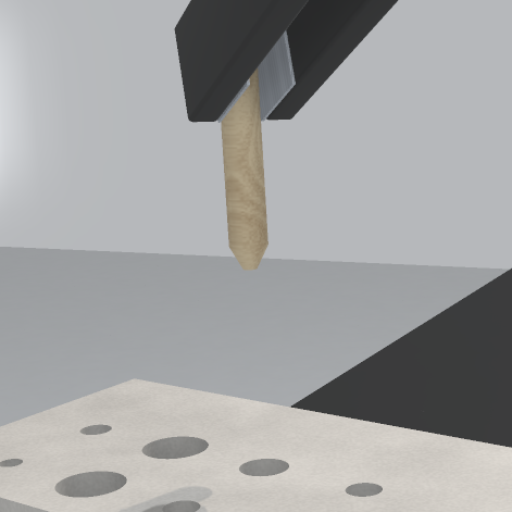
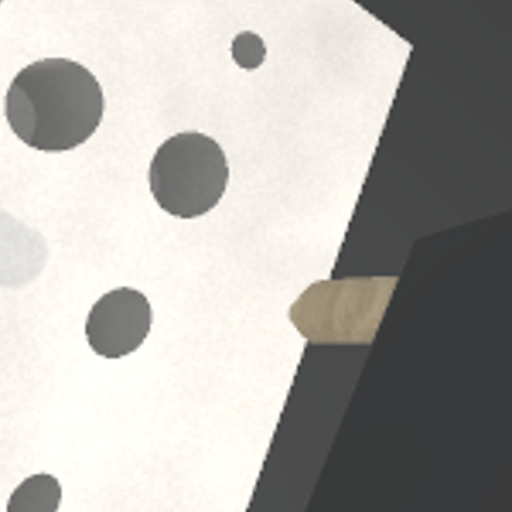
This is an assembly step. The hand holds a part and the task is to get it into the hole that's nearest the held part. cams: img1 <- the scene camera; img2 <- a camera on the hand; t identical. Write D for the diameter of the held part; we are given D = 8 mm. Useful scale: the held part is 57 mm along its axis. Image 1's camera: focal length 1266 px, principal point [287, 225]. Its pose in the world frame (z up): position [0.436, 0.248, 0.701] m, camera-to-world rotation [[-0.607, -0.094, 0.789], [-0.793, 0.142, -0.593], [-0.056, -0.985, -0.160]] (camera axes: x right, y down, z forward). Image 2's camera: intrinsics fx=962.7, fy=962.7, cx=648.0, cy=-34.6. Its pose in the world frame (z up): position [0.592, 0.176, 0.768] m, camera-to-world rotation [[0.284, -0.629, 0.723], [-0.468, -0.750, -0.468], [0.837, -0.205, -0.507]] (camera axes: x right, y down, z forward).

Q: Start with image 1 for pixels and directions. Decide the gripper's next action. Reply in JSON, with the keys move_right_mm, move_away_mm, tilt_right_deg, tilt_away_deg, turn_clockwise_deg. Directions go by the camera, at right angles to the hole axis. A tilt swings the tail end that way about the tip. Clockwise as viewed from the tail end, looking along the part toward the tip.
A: {"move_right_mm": 0.3, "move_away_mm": -0.8, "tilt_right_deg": 0, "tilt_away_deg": 0, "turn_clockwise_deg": 0}
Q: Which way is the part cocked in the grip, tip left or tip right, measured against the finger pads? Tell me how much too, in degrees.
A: Right, 3 degrees
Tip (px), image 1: [250, 268]
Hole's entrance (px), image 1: [264, 467]
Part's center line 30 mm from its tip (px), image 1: [241, 121]
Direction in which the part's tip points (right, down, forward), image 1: [0.06, 0.99, 0.16]
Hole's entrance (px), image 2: [119, 322]
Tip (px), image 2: [297, 312]
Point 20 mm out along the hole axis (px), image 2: [195, 320]
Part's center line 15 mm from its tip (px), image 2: [373, 309]
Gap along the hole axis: 0.042 m
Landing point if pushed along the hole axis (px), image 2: [124, 318]
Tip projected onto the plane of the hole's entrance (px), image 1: [262, 466]
